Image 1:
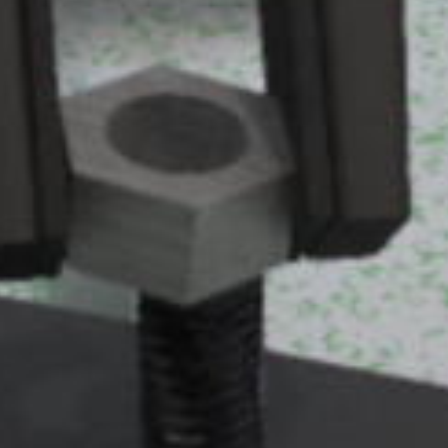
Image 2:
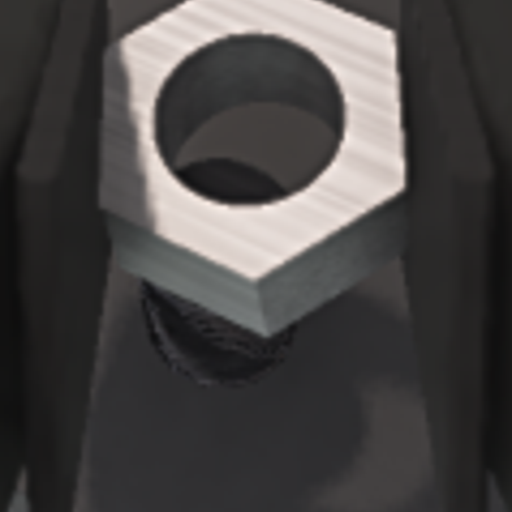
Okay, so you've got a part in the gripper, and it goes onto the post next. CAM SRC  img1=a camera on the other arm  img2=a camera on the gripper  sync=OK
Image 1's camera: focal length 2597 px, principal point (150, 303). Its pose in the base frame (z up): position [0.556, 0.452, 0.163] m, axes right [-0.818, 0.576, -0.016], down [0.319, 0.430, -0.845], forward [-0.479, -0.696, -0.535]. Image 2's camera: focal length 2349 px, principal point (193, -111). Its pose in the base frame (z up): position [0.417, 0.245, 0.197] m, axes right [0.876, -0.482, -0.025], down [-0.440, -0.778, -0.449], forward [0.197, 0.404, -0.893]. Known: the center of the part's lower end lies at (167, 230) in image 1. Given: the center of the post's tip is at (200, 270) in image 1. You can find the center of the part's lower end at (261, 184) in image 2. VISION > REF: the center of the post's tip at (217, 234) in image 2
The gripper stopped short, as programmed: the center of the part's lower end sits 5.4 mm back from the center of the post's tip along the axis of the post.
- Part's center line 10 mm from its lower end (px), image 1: (177, 135)
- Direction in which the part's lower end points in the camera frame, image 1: [-0.08, 0.80, 0.60]
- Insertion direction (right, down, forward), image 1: [0.02, 0.84, 0.53]
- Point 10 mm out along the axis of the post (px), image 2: (215, 186)
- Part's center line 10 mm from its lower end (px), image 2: (249, 119)
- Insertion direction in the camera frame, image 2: [0.02, 0.45, 0.89]
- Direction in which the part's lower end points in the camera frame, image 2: [0.11, 0.53, 0.84]
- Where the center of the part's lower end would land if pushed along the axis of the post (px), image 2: (261, 210)
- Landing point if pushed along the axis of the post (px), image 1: (168, 283)
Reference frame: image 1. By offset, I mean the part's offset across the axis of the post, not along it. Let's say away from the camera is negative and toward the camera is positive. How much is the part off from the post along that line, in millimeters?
+2 mm
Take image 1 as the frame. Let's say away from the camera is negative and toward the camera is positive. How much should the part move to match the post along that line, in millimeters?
-2 mm
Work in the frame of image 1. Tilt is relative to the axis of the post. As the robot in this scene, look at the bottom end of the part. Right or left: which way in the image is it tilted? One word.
left
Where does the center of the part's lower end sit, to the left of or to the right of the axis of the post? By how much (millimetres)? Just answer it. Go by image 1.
3 mm left
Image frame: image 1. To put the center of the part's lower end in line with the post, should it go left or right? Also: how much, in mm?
3 mm right
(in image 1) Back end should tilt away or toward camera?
away
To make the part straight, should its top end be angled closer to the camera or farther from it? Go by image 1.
It should be angled farther from the camera.
